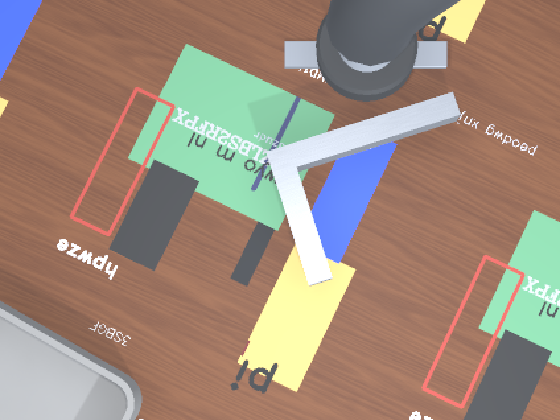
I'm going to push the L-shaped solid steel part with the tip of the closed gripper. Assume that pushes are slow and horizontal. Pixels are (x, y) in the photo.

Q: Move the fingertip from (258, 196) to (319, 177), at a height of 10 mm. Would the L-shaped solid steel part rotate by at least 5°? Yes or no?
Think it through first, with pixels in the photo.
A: In the photo, it goes mostly right.
The center of mass is at (341, 169).
The push's line passes through the center of mass.
Pushing right, through the center of mass, slides it with almost no turn.
Answer: No
